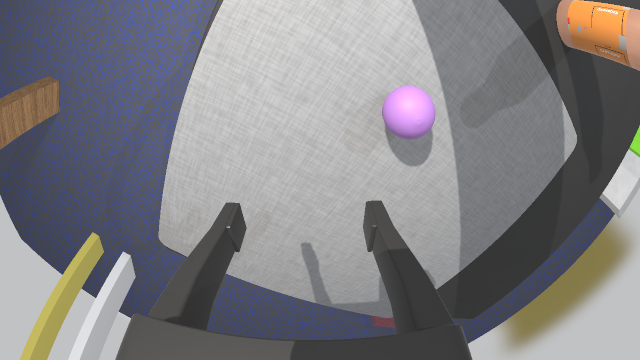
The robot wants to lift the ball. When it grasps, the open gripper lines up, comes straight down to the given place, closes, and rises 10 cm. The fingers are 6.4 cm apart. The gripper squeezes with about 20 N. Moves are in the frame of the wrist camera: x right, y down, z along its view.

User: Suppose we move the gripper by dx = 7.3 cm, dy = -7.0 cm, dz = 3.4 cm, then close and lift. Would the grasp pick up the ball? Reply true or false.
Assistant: true

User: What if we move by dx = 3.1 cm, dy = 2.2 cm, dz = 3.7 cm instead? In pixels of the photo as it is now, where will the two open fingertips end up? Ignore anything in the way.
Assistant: (304, 240) and (396, 237)

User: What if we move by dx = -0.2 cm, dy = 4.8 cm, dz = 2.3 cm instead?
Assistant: (255, 280) and (351, 280)

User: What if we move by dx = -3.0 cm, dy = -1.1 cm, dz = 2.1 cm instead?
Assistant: (210, 192) and (309, 190)

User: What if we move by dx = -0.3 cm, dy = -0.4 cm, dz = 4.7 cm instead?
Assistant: (259, 201) and (348, 200)

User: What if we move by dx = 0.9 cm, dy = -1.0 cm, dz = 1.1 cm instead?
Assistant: (263, 196) and (376, 193)

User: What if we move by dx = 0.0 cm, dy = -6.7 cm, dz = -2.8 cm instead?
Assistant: (228, 74) and (372, 67)

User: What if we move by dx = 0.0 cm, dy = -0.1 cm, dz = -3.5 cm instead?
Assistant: (217, 226) and (380, 225)

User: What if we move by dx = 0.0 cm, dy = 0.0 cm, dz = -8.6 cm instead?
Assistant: (130, 268) and (444, 277)
